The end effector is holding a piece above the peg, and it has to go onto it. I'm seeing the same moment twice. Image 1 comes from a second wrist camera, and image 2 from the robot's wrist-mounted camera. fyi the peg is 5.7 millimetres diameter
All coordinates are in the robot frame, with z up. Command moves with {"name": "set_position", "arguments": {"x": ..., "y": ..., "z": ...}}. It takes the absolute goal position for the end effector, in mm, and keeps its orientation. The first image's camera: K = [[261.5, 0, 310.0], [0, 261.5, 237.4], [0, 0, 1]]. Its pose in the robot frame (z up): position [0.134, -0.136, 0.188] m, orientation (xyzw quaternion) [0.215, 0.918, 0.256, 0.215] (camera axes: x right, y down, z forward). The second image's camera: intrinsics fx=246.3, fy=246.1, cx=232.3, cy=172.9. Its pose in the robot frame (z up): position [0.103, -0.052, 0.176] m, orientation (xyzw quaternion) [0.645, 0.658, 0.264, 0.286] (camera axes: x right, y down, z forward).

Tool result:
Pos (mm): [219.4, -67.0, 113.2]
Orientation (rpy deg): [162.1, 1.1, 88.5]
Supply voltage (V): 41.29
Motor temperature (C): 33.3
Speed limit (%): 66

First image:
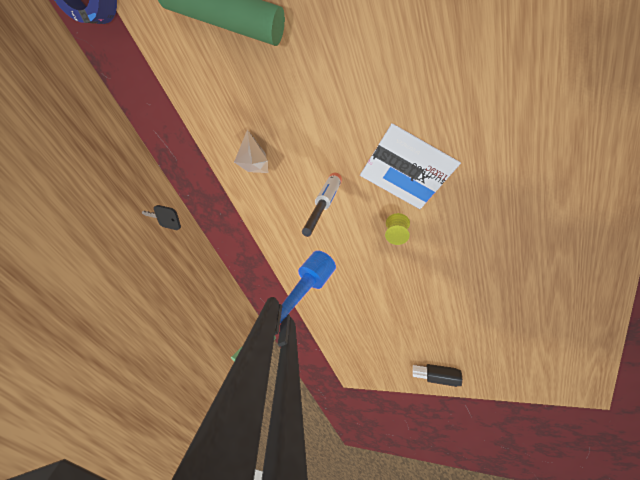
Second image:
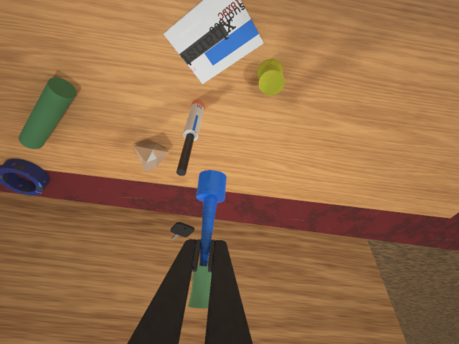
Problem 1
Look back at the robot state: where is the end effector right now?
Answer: [219.4, -67.0, 113.2]

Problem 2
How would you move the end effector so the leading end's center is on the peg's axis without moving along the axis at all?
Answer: {"name": "set_position", "arguments": {"x": 220.6, "y": -86.1, "z": 113.2}}

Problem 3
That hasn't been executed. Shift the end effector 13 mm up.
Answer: {"name": "set_position", "arguments": {"x": 219.4, "y": -67.0, "z": 126.2}}
